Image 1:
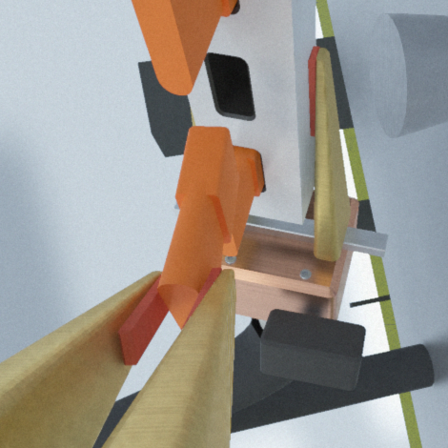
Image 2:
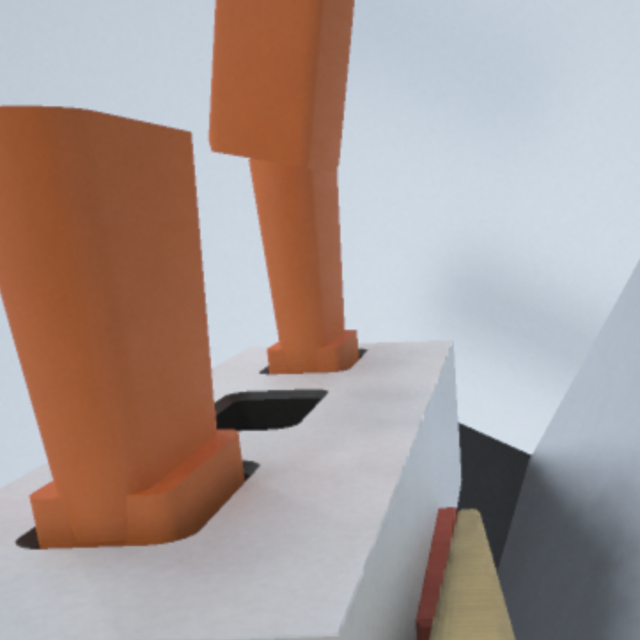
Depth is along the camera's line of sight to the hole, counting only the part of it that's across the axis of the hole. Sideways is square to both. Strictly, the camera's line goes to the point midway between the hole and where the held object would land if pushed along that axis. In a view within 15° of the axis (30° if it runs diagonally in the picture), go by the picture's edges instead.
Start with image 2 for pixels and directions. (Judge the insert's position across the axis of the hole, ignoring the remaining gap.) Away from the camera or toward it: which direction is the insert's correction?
Toward the camera.
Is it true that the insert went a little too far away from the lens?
Yes
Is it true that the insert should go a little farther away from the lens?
No
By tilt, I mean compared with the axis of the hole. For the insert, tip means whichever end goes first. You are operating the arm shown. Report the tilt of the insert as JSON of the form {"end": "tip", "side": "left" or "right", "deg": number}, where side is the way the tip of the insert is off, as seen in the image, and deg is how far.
{"end": "tip", "side": "left", "deg": 11}
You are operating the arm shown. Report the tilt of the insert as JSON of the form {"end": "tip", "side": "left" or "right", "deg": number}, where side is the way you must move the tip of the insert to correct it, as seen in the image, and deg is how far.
{"end": "tip", "side": "right", "deg": 11}
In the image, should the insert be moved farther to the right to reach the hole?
No
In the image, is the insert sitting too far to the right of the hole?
Yes
